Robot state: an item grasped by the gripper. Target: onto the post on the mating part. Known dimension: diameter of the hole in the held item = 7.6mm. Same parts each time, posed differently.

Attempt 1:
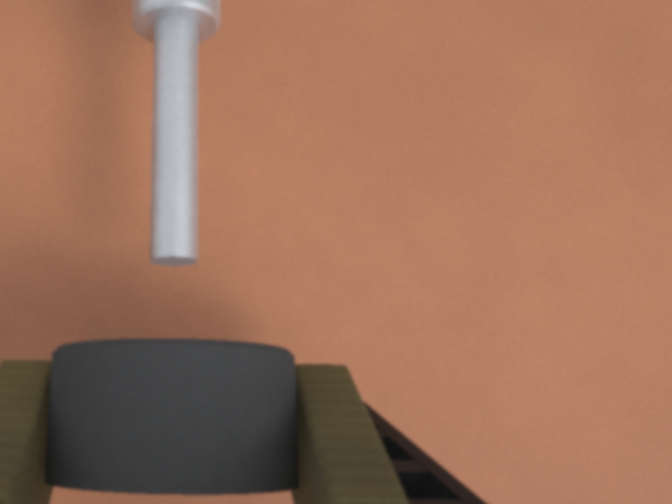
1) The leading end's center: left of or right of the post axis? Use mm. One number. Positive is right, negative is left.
0.0
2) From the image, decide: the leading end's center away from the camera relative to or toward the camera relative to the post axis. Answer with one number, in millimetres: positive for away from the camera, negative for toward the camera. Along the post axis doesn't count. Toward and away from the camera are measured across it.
0.0

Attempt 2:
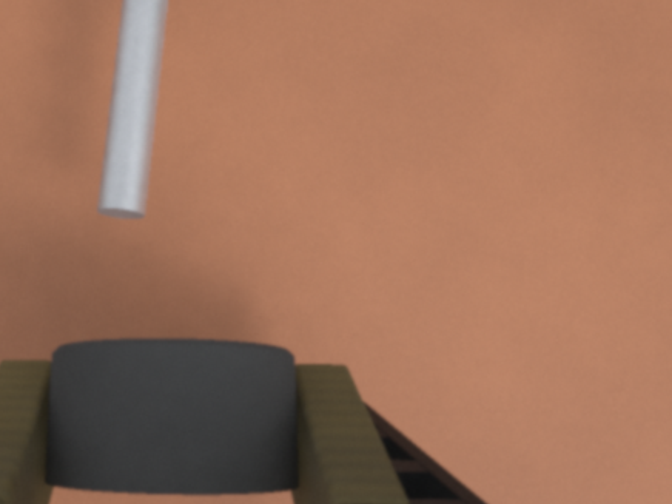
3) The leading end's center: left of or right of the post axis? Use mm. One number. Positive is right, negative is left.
9.8

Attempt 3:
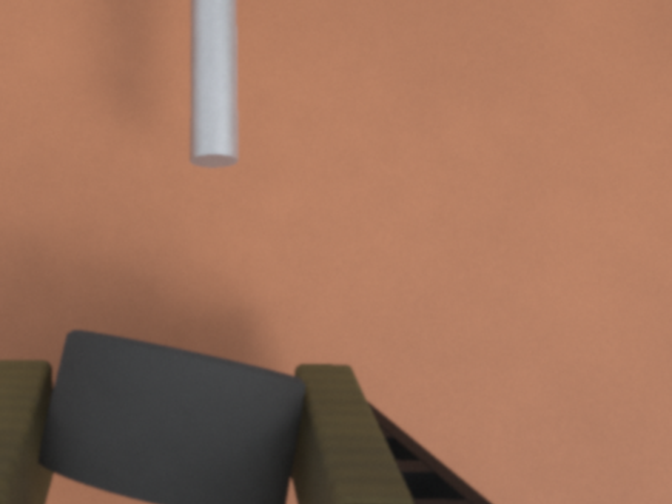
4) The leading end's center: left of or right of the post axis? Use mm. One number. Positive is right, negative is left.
-4.1
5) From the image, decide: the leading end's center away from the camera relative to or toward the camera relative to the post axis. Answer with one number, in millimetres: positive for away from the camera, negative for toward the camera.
1.3

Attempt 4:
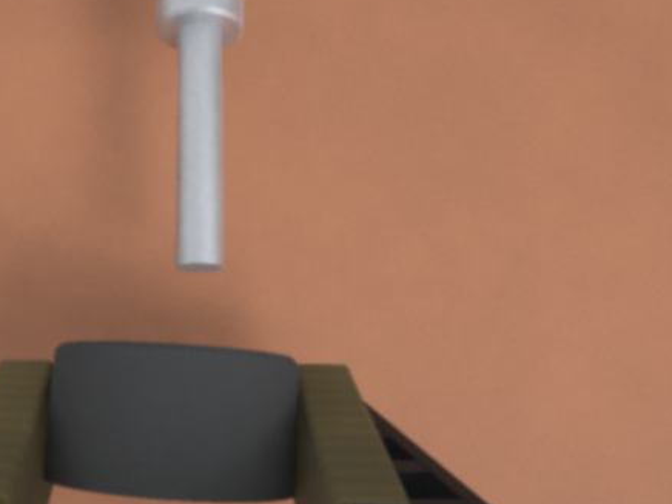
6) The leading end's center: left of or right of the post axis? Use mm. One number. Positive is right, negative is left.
-3.4

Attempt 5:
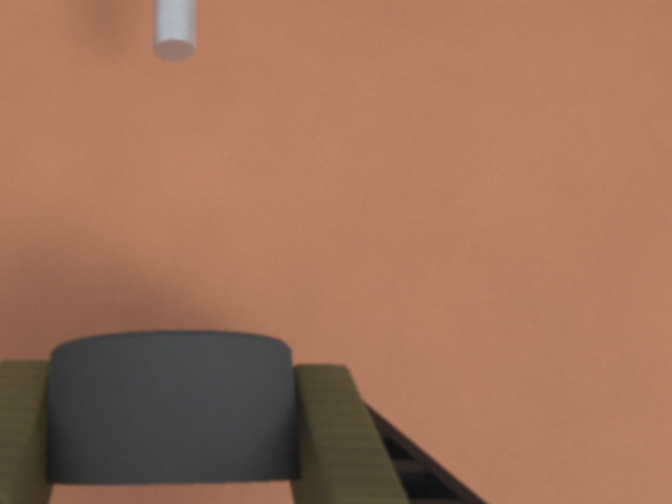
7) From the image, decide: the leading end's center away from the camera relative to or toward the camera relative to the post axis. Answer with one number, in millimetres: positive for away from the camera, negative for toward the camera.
-2.5

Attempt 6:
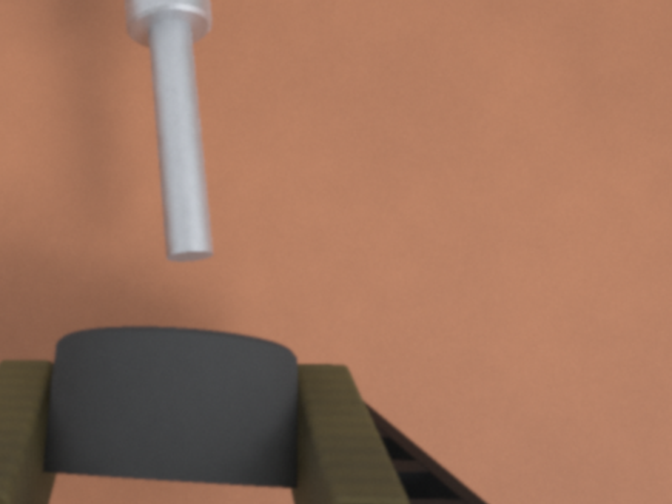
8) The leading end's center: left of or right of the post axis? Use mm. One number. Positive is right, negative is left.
-3.2
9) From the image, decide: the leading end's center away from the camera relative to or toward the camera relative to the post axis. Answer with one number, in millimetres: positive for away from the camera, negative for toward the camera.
-2.8

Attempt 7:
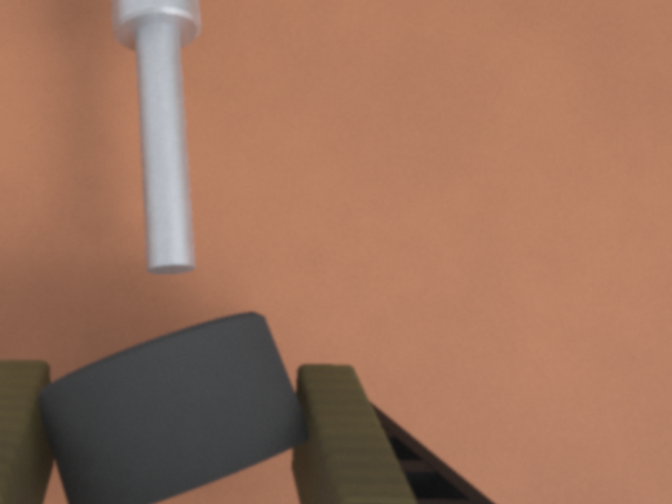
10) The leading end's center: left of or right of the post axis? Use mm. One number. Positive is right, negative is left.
-3.7
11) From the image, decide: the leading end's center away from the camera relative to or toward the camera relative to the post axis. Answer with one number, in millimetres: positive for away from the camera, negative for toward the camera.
0.7

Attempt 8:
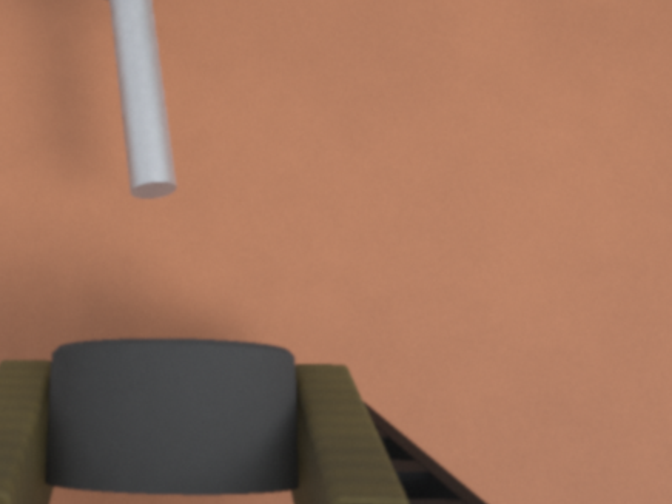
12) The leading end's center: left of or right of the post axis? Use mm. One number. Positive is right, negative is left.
0.0
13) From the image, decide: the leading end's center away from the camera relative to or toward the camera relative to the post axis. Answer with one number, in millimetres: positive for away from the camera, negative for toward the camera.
-0.1
